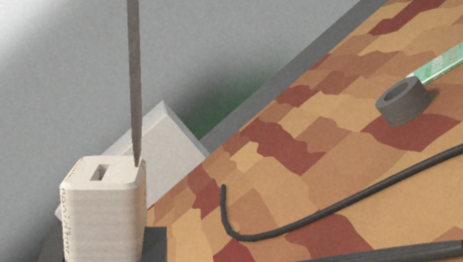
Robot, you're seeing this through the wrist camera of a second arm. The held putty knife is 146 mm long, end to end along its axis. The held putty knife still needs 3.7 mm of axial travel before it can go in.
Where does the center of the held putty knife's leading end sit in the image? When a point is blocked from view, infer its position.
(138, 158)
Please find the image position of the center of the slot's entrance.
(100, 172)
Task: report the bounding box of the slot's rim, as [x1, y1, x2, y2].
[89, 164, 109, 180]
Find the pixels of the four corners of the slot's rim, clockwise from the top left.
(99, 164), (109, 164), (101, 180), (89, 180)
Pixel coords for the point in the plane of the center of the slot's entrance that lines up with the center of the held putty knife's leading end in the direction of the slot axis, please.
(138, 172)
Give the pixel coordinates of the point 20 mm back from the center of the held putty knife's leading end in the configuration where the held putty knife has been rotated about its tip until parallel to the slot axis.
(136, 81)
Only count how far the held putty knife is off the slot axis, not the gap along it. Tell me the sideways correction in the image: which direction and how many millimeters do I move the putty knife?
Left, 10.2 mm
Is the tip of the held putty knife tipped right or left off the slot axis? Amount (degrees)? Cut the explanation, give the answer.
0°
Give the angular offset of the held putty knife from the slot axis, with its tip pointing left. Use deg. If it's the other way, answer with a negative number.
0
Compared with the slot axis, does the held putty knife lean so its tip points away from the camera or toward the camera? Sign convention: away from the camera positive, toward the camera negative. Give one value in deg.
6
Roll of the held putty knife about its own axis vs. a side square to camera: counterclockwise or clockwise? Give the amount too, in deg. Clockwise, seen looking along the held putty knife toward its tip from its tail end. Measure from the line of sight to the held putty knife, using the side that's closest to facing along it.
4° clockwise
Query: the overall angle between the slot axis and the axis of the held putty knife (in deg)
6
